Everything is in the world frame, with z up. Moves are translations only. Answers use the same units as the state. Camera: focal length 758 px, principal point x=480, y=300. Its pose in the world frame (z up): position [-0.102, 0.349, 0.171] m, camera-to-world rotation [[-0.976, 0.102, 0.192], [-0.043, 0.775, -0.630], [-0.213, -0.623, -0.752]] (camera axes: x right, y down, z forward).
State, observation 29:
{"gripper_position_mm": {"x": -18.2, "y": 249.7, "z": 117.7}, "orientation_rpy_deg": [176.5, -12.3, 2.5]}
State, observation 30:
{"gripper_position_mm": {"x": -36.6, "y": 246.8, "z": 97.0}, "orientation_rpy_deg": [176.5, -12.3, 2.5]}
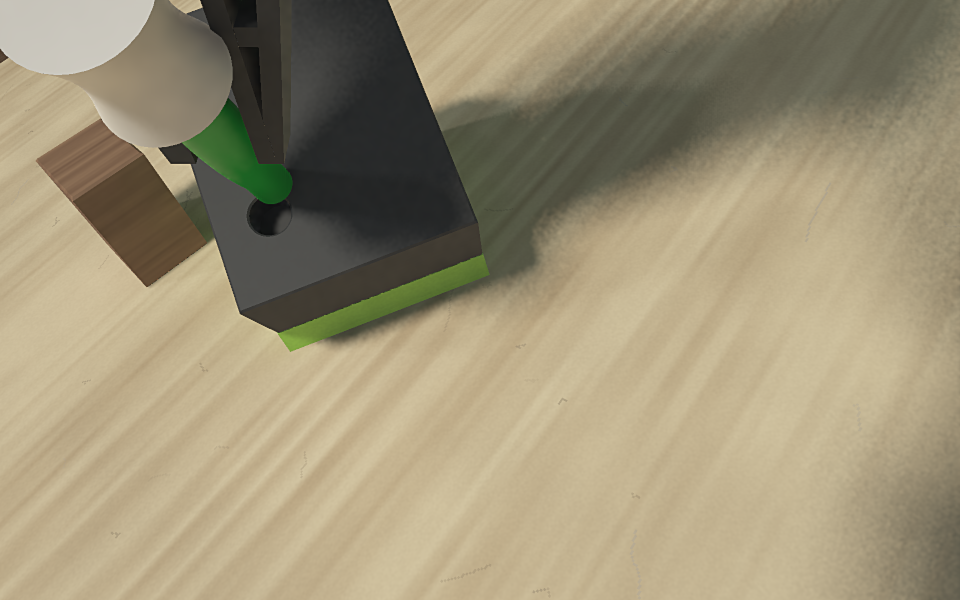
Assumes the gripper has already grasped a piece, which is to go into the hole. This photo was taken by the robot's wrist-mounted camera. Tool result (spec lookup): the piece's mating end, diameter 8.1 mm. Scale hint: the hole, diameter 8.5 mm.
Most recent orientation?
[176.5, -12.3, 2.5]

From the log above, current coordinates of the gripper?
{"x": -36.6, "y": 246.8, "z": 97.0}
